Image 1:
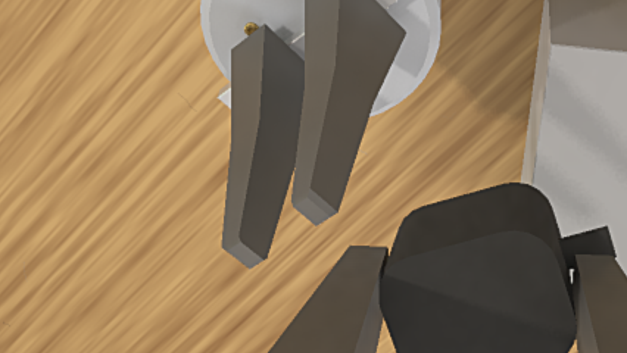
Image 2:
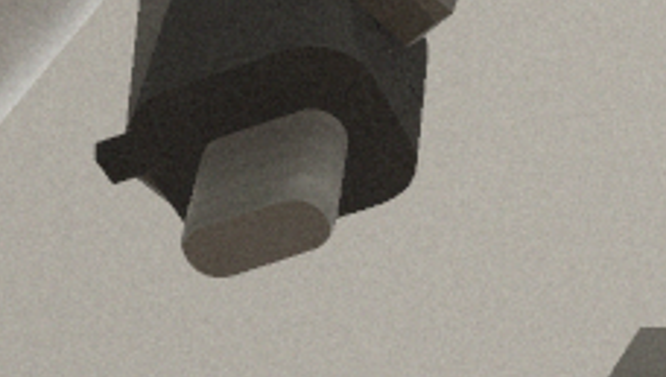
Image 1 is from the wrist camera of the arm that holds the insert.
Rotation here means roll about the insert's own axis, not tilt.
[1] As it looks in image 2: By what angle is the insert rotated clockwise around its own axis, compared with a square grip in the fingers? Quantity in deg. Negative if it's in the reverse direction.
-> 19

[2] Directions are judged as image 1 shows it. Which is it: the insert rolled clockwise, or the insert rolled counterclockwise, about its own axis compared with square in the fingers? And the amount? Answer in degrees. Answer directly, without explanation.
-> counterclockwise, 19°

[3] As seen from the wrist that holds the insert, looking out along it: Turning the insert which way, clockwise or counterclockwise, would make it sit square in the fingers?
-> clockwise

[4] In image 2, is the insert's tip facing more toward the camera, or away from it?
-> toward

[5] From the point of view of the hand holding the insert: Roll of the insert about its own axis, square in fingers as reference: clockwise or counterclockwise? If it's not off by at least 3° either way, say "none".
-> counterclockwise
